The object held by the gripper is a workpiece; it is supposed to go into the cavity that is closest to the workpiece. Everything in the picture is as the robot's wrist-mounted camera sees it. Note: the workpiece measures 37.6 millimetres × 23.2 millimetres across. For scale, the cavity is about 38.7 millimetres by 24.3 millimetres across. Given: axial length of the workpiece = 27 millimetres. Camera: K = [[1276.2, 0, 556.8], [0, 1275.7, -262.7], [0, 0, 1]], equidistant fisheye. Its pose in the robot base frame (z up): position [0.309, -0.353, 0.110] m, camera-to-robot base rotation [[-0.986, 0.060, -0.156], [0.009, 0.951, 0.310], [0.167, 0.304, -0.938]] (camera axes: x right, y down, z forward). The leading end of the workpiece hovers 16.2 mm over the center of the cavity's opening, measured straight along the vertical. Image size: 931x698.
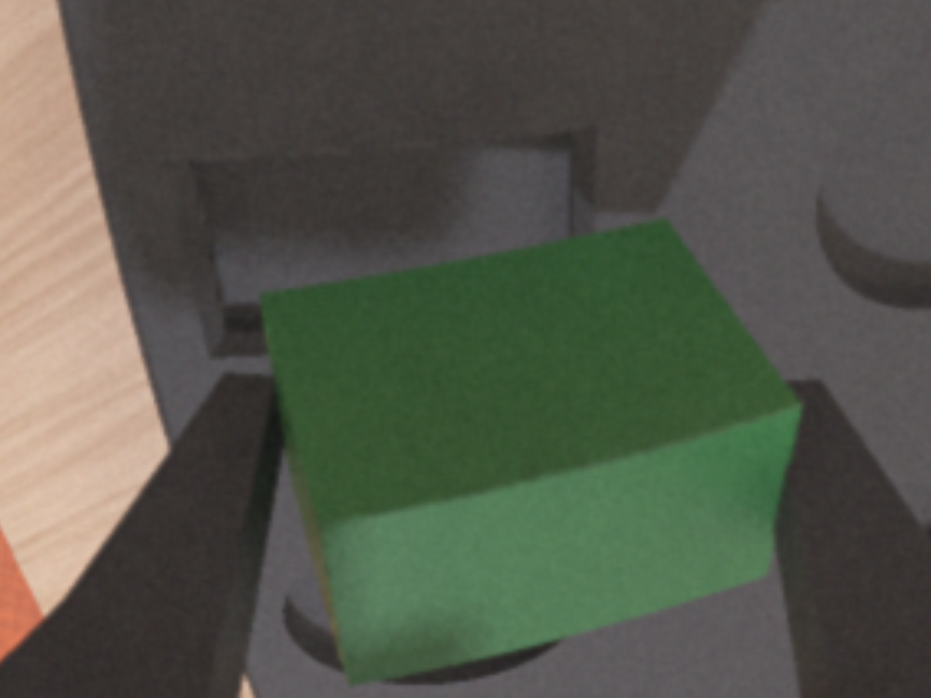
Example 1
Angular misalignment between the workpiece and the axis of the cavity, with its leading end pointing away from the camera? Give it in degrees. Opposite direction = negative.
1
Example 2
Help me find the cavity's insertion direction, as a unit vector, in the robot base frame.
[0.00, 0.00, -1.00]
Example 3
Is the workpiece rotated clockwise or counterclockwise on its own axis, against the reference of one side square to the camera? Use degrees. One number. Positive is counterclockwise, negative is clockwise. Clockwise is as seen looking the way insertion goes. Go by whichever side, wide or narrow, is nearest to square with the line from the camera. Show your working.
Across its leading end, its midline runs from (273, 384) to (658, 307)
Square to the camera, that would run from (286, 419) to (655, 271)
So it's rolled about 15° clockwise
Answer: -15
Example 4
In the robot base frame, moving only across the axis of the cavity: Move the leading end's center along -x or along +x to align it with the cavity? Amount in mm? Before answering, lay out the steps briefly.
Move right ≈ -6.6 mm, along [-1.00, -0.03, 0.00]
Move farther from the camera ≈ 0.7 mm, along [-0.03, 1.00, 0.00]
x: -6.6 × -1.0 + 0.7 × -0.03 = 6.6 mm
Answer: +x, 6.6 mm
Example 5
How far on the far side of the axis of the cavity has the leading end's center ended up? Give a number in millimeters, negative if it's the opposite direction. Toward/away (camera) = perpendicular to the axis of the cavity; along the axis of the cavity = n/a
-0.7
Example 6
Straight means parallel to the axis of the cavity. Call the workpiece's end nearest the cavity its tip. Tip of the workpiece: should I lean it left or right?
Right.
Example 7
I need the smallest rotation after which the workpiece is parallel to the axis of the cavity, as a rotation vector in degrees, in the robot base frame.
[-1, 10, 0]
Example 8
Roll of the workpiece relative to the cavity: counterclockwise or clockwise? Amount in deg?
Clockwise, 2 degrees
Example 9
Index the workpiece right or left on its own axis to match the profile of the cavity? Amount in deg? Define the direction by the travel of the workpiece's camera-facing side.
Left, 2 degrees
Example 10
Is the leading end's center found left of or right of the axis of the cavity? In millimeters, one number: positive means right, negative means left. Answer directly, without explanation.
6.6
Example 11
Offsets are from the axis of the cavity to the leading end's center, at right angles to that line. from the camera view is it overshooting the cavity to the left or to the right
to the right
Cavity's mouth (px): (391, 252)
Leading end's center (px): (472, 349)
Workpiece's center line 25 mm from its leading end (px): (562, 545)
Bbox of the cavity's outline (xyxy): [187, 143, 576, 345]
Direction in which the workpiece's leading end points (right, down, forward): [-0.33, -0.27, 0.90]
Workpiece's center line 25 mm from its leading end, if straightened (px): (509, 559)
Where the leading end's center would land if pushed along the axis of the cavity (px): (454, 241)
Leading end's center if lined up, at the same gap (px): (402, 361)
